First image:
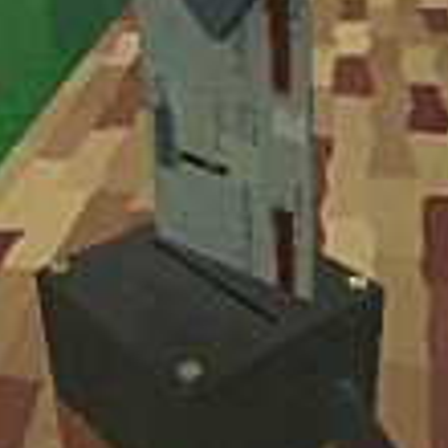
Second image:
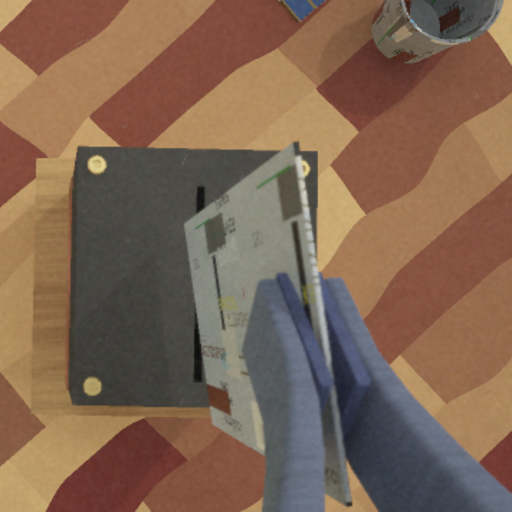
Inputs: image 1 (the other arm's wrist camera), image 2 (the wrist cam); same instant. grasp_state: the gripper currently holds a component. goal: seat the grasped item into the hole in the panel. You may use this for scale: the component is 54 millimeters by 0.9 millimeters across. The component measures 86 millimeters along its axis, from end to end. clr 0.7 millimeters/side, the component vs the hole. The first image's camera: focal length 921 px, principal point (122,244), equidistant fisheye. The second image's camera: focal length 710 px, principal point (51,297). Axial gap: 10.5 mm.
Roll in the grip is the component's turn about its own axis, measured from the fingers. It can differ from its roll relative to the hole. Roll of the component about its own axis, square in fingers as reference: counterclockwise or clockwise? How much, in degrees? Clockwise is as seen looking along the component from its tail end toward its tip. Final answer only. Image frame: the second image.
6° counterclockwise

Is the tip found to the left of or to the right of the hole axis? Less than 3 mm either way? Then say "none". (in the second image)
none

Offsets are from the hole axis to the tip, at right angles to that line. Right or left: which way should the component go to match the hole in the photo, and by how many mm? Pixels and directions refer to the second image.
Right, 2 mm

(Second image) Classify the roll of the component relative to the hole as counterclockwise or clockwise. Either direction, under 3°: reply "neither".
Counterclockwise

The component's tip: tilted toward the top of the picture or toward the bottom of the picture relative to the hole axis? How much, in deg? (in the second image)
1° down

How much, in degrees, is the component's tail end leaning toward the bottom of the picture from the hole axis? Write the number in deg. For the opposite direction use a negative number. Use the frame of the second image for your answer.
-1

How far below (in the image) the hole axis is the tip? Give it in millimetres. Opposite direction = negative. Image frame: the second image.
11

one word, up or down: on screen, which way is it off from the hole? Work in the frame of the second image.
down

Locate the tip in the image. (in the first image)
(229,265)

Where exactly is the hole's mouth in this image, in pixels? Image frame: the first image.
(211,279)

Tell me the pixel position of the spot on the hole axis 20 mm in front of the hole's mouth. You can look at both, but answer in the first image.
(208,216)

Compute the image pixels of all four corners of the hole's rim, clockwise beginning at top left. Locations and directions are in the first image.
(150,243), (156,240), (280,321), (274,324)

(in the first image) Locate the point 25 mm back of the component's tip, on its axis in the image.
(225,180)

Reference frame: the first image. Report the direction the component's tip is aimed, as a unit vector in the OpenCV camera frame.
[0.10, 0.86, 0.50]

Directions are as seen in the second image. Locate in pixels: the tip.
(199,323)

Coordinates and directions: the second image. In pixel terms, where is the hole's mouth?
(199,284)

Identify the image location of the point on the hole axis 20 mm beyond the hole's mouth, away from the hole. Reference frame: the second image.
(215,280)

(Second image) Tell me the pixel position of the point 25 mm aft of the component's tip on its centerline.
(222,323)

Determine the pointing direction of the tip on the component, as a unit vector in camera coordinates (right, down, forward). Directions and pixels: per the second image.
[0.00, 0.04, 1.00]

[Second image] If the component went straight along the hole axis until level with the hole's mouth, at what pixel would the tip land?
(191,322)

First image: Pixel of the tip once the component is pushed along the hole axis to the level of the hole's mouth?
(230,298)

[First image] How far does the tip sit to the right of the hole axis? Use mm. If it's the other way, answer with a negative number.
5
